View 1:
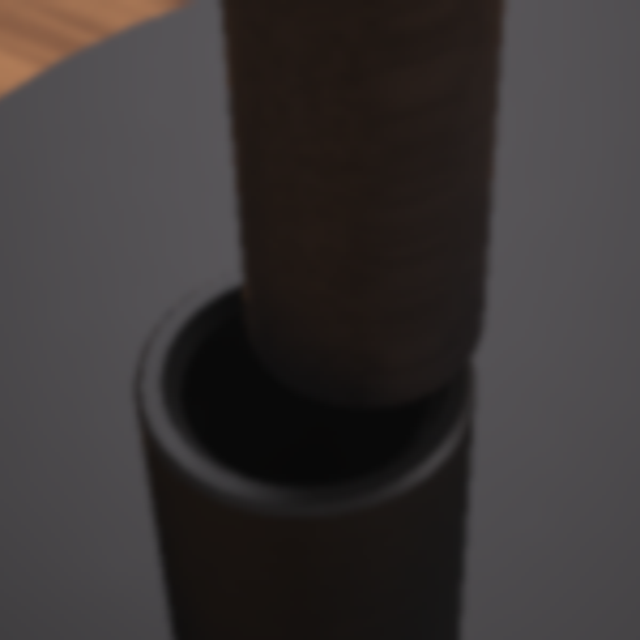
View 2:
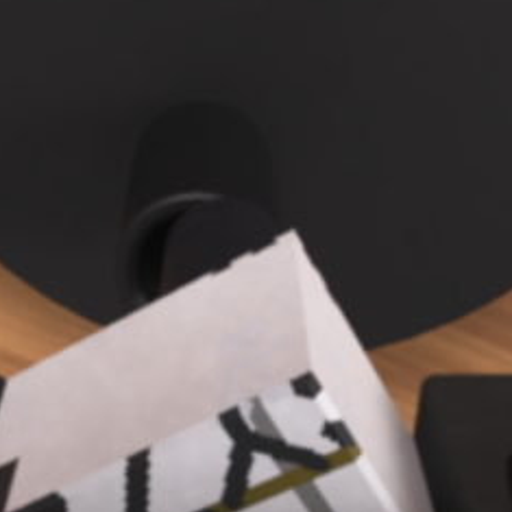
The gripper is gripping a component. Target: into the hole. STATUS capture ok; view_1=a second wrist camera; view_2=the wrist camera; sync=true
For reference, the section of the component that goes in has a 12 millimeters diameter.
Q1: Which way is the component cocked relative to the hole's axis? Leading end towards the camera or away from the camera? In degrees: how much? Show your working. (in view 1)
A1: If it were straight, the component would be seen about 46° from end-on
It's seen about 46° from end-on
Its back end leans 46 - 46 = 0°
Answer: 0°
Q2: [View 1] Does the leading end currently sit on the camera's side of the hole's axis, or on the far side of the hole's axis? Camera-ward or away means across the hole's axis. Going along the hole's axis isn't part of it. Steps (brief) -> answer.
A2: View 1: leading end at [365, 316], hole at [304, 376]
View 2: leading end at [225, 255], hole at [197, 275]
Let g be the gap along the axis, d the offset away from view 1's camera, and s the offset to the right in view 1
s ≈ 3.1 mm
In view 1 it looks 2.8 mm out along the axis: 0.7 g + 0.71 d - 0.02 s = 2.8
In view 2 it looks -2.1 mm out along the axis: 0.46 g - 0.87 d - 0.16 s = -2.1
Solving: g = 1.4 mm, d = 2.6 mm
Answer: far side
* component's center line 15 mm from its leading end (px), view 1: [363, 53]
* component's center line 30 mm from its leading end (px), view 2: [226, 435]
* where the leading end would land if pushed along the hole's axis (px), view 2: [225, 249]
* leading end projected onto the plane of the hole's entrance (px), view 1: [365, 337]
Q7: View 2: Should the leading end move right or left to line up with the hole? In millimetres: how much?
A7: left, 2.7 mm
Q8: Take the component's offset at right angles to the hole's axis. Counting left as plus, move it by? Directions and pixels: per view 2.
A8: 2.7 mm
